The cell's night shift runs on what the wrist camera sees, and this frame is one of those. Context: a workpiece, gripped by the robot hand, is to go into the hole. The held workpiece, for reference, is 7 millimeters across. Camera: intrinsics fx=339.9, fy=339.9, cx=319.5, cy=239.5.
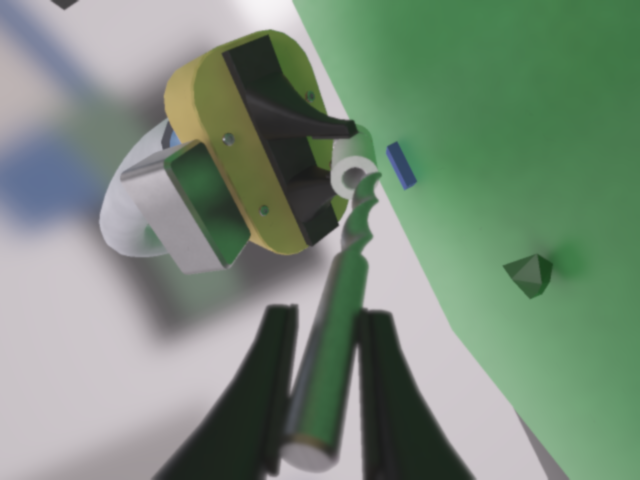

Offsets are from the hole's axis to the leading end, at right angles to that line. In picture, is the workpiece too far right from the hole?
Yes

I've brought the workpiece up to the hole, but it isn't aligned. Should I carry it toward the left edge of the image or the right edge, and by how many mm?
The left edge, 4.8 mm

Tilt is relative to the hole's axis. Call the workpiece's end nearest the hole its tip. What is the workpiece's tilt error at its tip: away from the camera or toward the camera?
The tip is off by 5° away from the camera.

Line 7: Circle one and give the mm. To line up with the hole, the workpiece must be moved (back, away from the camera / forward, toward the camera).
Back, away from the camera, 2.5 mm

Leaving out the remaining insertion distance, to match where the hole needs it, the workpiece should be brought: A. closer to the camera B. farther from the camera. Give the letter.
B

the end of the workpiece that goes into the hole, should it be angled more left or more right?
left

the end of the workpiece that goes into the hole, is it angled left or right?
right
